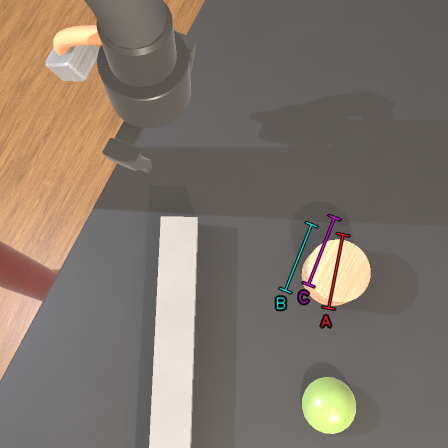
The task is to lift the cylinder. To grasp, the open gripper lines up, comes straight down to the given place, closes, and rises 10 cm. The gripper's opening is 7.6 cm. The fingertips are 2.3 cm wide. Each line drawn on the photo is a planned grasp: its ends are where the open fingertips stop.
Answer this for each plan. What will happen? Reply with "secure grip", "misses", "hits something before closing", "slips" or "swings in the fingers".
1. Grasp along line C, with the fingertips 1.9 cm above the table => hits something before closing
